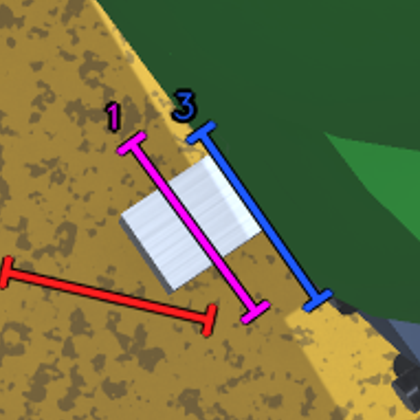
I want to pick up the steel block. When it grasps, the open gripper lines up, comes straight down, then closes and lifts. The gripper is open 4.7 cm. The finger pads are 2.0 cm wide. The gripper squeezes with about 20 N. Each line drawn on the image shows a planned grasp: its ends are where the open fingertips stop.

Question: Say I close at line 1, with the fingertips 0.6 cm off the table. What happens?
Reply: It's held firmly, and lifts cleanly.
